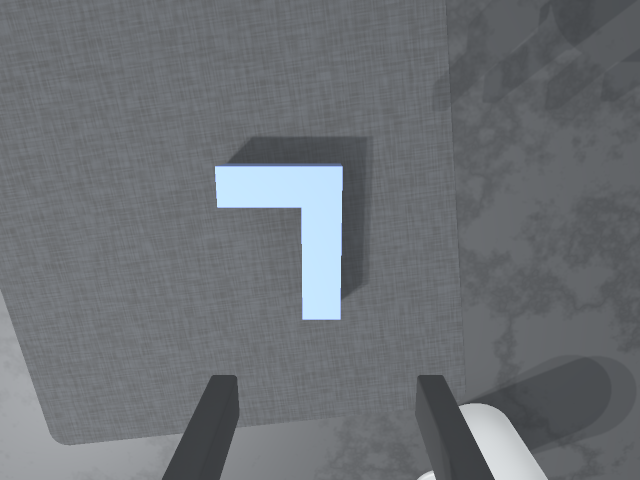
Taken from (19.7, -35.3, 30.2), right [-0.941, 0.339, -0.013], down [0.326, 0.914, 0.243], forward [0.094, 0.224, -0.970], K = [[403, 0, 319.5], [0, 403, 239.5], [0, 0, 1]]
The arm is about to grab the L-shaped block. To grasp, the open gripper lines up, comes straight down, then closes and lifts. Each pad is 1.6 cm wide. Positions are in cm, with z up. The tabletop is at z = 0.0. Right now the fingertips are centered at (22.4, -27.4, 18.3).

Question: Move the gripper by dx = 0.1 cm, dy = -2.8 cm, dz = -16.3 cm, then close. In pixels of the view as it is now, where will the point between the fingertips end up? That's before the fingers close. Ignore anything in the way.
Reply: (312, 221)

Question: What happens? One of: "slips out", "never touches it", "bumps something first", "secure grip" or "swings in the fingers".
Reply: secure grip
